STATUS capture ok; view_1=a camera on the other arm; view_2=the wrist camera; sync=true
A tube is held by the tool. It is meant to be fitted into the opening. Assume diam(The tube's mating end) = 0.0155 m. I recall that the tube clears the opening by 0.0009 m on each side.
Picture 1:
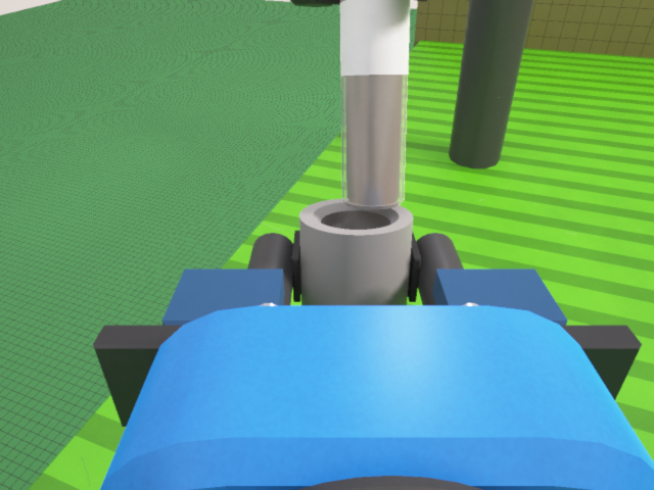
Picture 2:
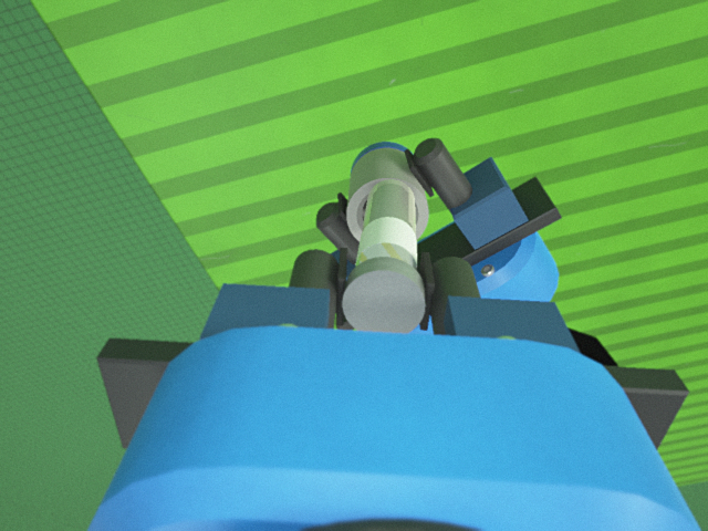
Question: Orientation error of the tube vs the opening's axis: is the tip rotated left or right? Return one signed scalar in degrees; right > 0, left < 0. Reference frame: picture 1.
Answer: 2
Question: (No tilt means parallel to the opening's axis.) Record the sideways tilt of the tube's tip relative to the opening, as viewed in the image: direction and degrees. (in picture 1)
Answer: Right, 2°
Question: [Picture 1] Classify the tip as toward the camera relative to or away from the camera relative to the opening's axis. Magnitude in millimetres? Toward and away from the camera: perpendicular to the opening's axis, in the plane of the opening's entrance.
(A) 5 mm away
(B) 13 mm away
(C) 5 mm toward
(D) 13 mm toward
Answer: A
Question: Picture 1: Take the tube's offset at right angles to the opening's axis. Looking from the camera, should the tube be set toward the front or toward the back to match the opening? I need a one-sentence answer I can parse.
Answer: It should be set toward the front.
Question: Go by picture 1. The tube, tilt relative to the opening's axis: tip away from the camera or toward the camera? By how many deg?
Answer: Toward, 4 degrees
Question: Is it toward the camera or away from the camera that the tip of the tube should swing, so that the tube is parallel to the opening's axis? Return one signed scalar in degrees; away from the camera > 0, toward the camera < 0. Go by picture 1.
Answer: 4
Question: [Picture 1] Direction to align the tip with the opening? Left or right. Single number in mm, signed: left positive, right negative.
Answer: 4
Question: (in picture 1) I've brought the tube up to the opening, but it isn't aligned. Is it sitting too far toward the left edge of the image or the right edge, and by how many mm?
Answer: The right edge, 4 mm
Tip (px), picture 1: (372, 203)
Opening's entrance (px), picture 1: (355, 214)
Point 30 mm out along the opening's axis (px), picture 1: (359, 86)
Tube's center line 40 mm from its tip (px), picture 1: (374, 31)
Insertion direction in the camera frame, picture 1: [0.00, 0.92, 0.38]
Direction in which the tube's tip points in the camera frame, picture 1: [0.02, 0.95, 0.31]
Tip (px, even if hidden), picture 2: (391, 200)
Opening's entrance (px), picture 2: (387, 216)
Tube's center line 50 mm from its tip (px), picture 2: (385, 278)
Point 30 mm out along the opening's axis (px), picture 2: (389, 263)
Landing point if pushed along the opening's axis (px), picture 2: (391, 198)
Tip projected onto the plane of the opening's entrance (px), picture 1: (372, 208)
